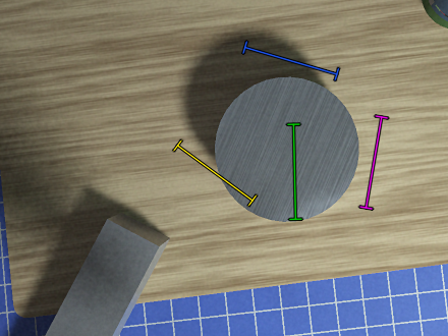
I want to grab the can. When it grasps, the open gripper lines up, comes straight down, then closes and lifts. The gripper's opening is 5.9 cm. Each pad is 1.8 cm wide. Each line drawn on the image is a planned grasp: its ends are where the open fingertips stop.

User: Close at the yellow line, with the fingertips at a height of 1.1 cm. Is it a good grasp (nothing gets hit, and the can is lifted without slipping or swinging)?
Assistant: No
